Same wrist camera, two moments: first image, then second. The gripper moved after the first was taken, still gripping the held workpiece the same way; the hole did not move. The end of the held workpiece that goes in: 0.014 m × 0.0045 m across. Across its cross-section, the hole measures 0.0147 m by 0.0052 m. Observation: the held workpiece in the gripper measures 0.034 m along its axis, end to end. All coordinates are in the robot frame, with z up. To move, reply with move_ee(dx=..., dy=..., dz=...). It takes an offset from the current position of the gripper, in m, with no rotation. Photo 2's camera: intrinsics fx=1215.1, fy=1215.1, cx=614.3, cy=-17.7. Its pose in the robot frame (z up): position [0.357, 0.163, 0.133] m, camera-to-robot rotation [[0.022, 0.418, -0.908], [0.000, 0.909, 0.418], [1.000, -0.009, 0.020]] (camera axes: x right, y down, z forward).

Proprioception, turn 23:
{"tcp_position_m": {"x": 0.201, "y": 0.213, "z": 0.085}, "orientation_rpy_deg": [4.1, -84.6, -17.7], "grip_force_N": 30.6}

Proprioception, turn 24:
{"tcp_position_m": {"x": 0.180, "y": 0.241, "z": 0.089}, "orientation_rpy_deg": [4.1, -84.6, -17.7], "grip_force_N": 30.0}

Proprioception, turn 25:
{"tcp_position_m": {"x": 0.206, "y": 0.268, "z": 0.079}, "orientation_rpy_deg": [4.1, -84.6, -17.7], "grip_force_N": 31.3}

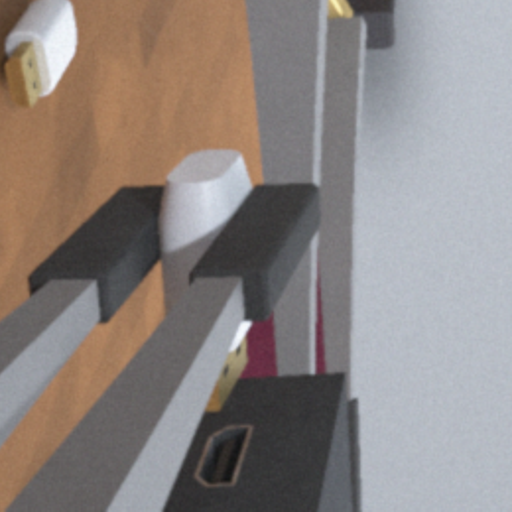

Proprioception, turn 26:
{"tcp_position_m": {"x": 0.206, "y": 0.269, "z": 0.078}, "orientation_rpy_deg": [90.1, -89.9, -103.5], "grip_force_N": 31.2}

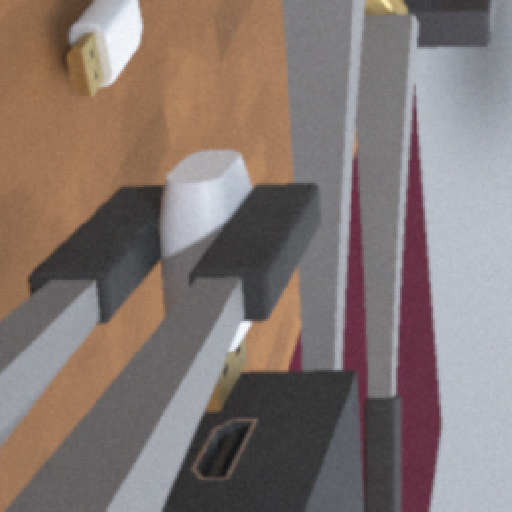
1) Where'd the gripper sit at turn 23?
{"x": 0.201, "y": 0.213, "z": 0.085}

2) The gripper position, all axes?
{"x": 0.206, "y": 0.269, "z": 0.078}

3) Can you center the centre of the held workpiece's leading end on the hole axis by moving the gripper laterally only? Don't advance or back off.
move_ee(dx=0.000, dy=0.000, dz=0.000)

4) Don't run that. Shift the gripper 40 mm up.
move_ee(dx=0.000, dy=0.000, dz=0.040)
